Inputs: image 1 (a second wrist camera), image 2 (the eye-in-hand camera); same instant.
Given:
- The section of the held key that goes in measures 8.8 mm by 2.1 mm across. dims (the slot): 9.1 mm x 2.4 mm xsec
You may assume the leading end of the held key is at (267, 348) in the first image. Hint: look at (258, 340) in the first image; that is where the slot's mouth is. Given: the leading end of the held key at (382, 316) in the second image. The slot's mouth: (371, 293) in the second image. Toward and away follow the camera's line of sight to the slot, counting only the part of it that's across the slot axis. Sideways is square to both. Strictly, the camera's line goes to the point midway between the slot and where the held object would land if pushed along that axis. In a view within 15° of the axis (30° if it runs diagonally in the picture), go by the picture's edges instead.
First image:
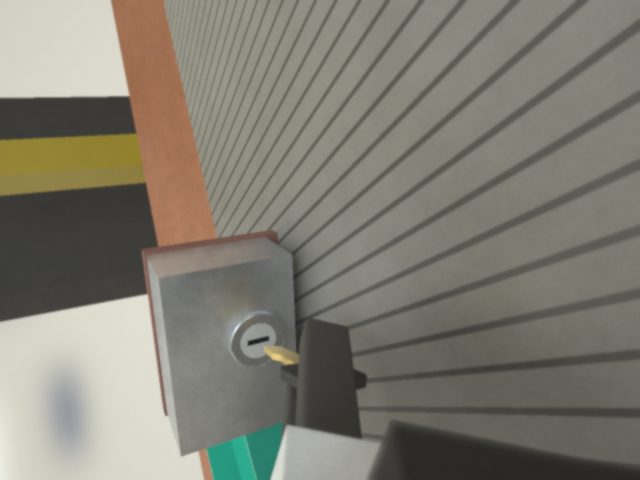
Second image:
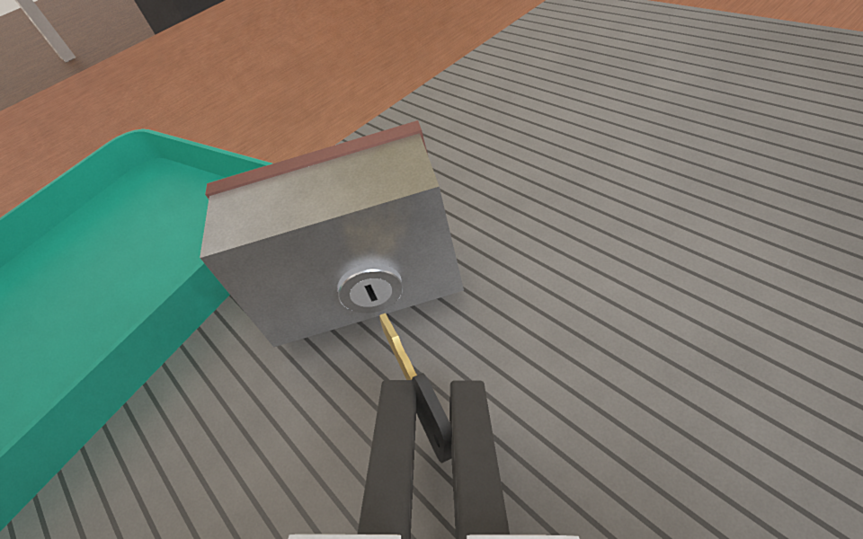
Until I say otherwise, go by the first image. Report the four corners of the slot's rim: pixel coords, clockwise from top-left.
(247, 340), (269, 335), (269, 340), (247, 346)
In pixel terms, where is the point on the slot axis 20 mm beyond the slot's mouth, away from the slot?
(277, 364)
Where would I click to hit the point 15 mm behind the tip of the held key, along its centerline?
(286, 358)
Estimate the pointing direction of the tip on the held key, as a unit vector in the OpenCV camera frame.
[-0.52, -0.01, 0.85]
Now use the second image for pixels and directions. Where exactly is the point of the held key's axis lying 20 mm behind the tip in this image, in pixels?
(406, 365)
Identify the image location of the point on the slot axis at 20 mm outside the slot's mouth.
(379, 339)
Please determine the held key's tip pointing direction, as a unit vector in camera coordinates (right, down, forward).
[-0.42, -0.70, 0.58]
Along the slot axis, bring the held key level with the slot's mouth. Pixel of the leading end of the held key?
(377, 289)
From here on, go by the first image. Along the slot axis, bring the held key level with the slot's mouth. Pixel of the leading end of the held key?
(256, 335)
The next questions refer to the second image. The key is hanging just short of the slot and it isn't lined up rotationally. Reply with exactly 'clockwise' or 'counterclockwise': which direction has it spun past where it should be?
clockwise
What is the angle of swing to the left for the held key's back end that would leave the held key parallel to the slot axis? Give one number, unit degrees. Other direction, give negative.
12.7
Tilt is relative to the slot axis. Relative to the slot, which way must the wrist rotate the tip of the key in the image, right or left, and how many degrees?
Right, 12.7 degrees
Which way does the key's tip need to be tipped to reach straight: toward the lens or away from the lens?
Away from the lens, by 3.6°.
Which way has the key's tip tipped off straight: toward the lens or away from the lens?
Toward the lens, by 3.6°.
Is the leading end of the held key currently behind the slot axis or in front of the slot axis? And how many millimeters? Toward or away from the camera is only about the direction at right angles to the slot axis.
1.2 mm in front
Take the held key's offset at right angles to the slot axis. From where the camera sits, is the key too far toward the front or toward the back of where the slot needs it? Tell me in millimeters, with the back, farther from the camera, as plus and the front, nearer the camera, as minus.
-1.2 mm
